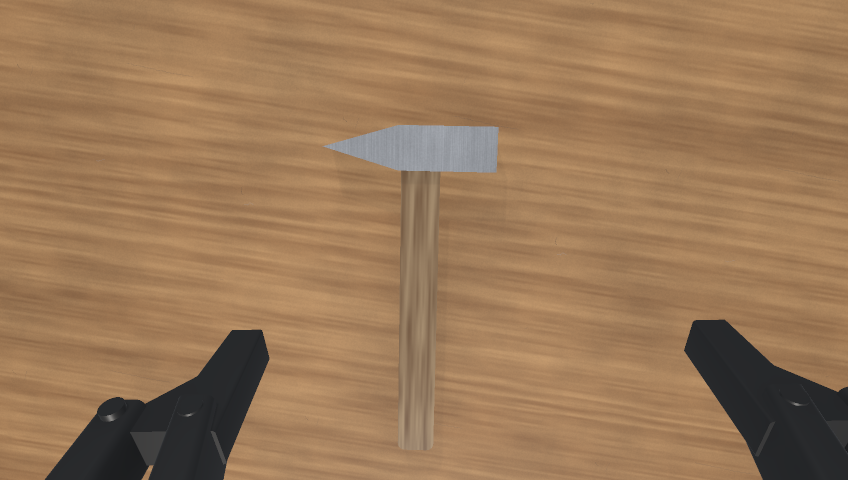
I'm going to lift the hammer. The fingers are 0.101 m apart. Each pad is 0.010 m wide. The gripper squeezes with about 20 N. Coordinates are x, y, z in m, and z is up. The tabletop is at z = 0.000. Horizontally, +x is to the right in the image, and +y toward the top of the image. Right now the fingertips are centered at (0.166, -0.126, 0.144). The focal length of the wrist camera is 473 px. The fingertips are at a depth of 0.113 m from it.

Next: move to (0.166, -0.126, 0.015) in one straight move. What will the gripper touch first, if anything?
Nothing

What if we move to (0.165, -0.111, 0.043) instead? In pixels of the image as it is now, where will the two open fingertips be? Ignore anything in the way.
(341, 228) and (568, 222)

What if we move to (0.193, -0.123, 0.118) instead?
(388, 302) and (736, 294)

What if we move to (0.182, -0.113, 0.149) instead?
(323, 299) and (775, 288)

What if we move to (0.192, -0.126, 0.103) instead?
(387, 297) and (700, 290)
